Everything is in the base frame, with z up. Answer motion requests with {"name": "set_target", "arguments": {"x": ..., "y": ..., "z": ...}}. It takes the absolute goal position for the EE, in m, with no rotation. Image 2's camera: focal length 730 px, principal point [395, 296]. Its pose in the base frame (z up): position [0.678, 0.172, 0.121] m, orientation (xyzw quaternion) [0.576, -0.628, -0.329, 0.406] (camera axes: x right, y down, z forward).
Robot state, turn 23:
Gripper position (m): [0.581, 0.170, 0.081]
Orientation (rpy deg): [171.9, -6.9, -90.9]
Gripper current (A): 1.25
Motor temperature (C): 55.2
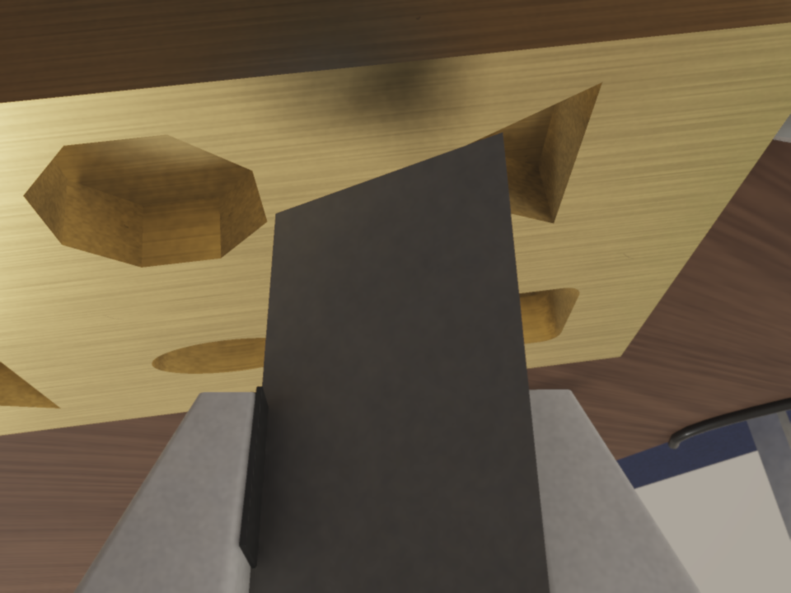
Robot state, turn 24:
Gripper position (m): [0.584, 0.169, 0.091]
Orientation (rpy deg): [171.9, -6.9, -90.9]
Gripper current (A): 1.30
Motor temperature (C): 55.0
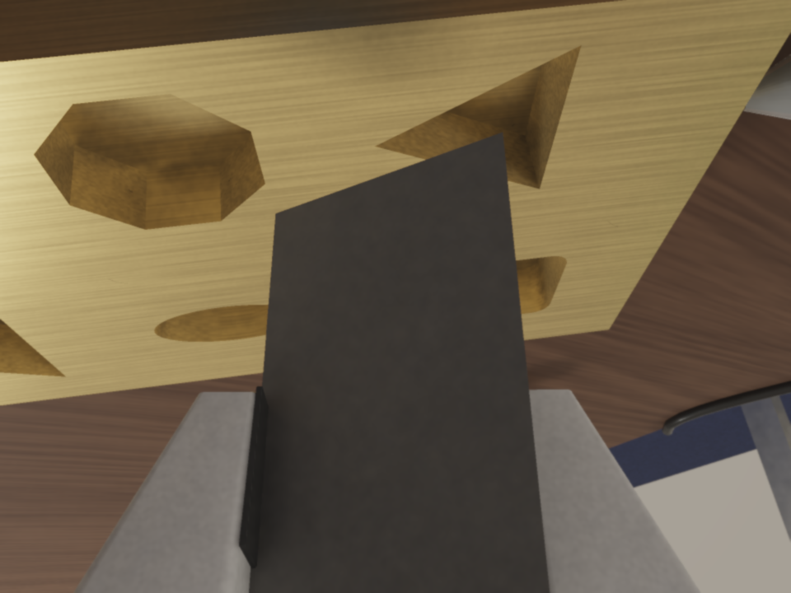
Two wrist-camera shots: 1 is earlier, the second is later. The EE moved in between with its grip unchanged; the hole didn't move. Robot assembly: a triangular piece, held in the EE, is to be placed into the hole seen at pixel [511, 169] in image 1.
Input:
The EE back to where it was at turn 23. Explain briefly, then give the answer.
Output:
Now at [0.584, 0.169, 0.091]
Move by [-0.003, 0.001, -0.010]
x: 0.584 - 0.003 = 0.581
y: 0.169 + 0.001 = 0.170
z: 0.091 - 0.010 = 0.081
So: {"name": "set_target", "arguments": {"x": 0.581, "y": 0.170, "z": 0.081}}
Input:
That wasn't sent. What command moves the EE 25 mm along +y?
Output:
{"name": "set_target", "arguments": {"x": 0.584, "y": 0.194, "z": 0.091}}
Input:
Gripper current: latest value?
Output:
1.30 A
